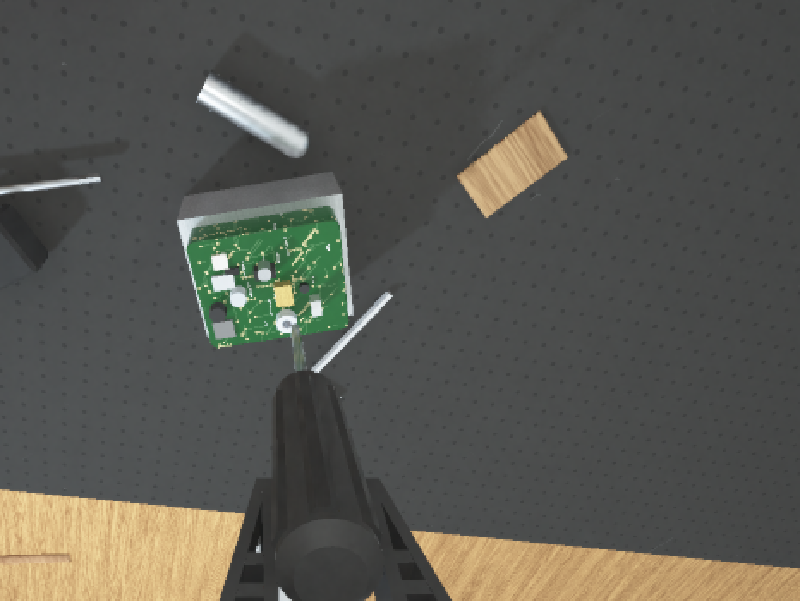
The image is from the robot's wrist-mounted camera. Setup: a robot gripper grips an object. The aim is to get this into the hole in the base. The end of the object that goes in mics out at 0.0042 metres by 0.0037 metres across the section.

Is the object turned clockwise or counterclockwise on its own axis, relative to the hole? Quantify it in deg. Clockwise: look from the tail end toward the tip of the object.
Unclear from this view: somewhere between 51° clockwise and 0°. I'd look again from closer, or from another side.
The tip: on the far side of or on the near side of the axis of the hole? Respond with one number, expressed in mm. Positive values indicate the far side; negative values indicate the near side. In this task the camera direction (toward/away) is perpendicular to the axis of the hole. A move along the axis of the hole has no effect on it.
-2
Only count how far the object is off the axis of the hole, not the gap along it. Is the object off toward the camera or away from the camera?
toward the camera
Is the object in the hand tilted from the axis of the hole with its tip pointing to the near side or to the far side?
far side
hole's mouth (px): [287, 324]
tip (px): [295, 327]
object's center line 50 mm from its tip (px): [300, 362]
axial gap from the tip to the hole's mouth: 6 mm
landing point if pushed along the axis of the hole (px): [294, 320]
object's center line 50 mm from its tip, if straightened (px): [304, 399]
